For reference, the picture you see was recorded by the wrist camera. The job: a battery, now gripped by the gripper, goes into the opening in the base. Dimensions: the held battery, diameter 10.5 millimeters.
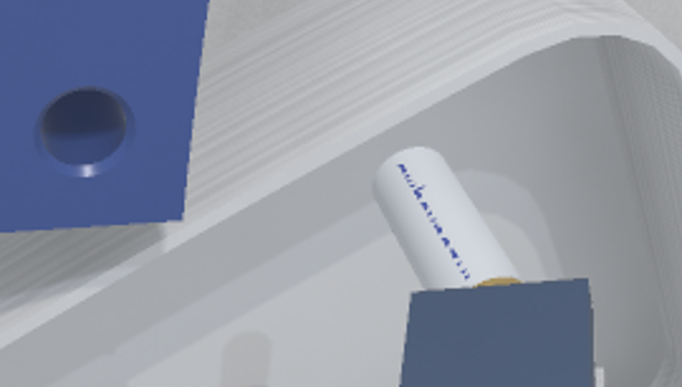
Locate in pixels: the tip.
(409, 178)

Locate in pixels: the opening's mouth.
(85, 132)

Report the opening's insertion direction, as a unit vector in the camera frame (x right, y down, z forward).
[-0.47, -0.57, 0.67]

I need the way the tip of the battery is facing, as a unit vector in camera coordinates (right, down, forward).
[-0.44, -0.58, 0.68]

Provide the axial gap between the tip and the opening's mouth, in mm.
10.0

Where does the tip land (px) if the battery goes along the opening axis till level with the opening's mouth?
(382, 138)

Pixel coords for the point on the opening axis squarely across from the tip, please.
(96, 178)

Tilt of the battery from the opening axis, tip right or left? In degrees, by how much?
2° right

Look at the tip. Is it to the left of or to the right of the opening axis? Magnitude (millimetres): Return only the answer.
35.0 mm right

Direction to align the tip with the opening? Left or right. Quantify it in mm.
35.0 mm left

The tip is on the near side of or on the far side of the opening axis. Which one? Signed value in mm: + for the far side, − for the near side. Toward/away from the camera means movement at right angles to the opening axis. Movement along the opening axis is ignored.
21.8
